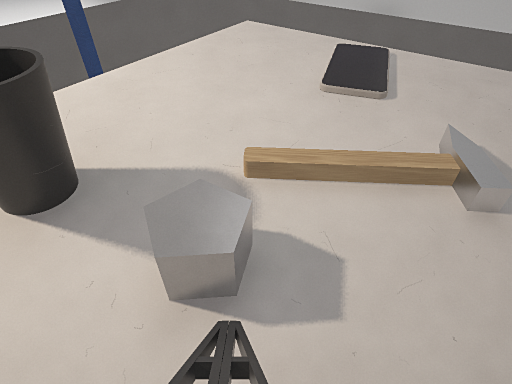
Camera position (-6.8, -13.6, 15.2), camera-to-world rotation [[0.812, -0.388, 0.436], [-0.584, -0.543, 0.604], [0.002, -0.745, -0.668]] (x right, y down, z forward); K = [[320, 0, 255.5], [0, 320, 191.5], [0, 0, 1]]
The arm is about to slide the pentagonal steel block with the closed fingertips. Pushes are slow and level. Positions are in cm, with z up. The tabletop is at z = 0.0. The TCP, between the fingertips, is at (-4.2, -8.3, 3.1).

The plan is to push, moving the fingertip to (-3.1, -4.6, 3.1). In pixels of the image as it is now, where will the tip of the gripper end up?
(206, 249)

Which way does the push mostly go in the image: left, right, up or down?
up

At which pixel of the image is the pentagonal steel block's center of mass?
(201, 239)

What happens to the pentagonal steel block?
It slides along with almost no turn.

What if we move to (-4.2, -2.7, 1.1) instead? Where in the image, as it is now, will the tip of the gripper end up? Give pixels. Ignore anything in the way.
(175, 259)

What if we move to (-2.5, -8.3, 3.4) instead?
(265, 297)

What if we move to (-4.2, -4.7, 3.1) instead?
(186, 262)
